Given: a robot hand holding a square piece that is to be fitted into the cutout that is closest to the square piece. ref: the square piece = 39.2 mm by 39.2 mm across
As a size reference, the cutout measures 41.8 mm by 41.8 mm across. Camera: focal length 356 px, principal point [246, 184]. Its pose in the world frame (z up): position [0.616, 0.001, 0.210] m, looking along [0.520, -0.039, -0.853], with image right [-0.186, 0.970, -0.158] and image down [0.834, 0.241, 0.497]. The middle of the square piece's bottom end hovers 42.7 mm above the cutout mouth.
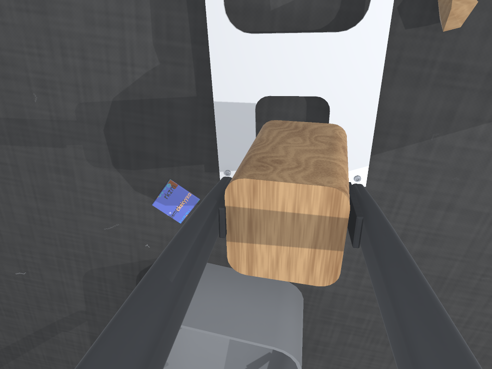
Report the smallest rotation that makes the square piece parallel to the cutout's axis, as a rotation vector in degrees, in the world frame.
[-4, 1, 0]
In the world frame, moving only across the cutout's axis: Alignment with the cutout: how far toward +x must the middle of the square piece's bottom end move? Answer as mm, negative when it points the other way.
3
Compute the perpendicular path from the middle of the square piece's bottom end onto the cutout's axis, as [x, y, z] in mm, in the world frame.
[3.3, -5.9, 0.0]
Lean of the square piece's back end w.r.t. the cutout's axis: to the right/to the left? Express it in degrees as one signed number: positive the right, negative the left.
-4
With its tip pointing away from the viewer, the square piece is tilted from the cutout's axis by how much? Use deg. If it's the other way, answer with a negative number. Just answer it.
2
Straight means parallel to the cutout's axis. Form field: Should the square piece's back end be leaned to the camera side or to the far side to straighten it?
The back end should be leaned 2° to the far side.
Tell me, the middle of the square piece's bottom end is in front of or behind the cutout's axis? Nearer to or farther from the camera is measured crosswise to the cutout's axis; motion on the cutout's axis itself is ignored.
in front
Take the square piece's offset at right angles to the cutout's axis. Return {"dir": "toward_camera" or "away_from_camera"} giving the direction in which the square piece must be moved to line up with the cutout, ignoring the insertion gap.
{"dir": "away_from_camera"}
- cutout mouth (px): [291, 131]
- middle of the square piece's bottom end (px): [300, 161]
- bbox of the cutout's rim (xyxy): [254, 95, 331, 165]
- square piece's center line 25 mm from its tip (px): [294, 186]
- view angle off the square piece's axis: 24°
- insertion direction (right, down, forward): [0.16, -0.50, 0.85]
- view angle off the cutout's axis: 22°
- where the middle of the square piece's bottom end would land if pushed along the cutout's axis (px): [302, 129]
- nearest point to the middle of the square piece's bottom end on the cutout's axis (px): [286, 164]
